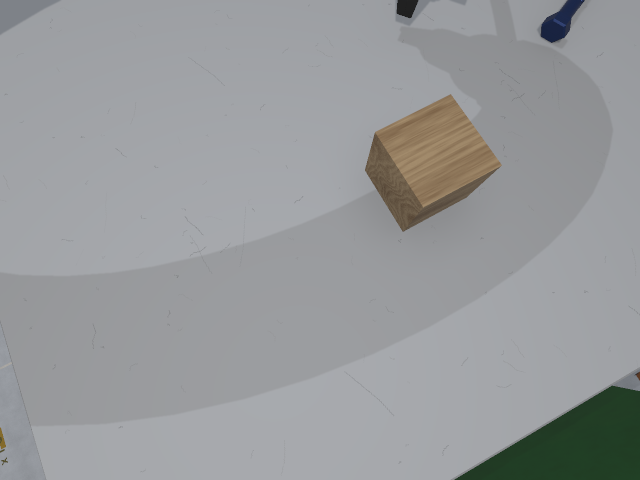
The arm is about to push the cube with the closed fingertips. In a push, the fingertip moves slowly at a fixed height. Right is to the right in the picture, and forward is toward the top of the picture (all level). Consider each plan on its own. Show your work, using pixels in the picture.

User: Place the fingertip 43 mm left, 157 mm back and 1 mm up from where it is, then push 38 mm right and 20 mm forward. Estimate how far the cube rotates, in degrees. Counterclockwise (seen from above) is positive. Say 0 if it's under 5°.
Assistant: Center of mass: [425, 168]
Path: [357, 192] to [408, 166]
Looking along the push, its line passes 11 mm left of the center of mass.
Pushing on the left turns it clockwise.
Answer: -22

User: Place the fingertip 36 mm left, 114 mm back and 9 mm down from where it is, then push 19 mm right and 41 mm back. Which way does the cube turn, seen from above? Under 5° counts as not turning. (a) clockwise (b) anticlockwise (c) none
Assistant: Center of mass: [425, 168]
Path: [363, 145] to [390, 195]
Looking along the push, its line passes 23 mm right of the center of mass.
Pushing on the right turns it counterclockwise.
Answer: b

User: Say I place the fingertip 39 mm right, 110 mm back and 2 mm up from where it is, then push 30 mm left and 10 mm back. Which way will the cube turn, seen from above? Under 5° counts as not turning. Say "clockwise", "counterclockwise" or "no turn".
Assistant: Center of mass: [425, 168]
Path: [465, 133] to [426, 145]
Looking along the push, its line passes 21 mm right of the center of mass.
Pushing on the right turns it counterclockwise.
Answer: counterclockwise

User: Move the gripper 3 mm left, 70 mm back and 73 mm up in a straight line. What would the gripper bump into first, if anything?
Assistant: Path of the gripper's tip: [404, 14] to [433, 8]
Height above the table: 13 mm to 86 mm
Nothing is in the way.
Answer: Nothing

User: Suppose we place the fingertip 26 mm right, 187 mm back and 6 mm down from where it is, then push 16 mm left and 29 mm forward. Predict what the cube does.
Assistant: Center of mass: [425, 168]
Path: [453, 234] to [428, 196]
The line of the push goes through the center of mass.
That leaves almost no lever to turn it.
Answer: It slides along with almost no turn.

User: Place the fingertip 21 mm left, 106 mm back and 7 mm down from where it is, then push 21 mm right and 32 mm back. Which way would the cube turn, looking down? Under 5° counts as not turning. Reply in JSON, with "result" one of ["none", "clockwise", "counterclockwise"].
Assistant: Center of mass: [425, 168]
Path: [382, 134] to [412, 172]
Looking along the push, its line passes 1 mm left of the center of mass.
That leaves almost no lever to turn it.
Answer: {"result": "none"}
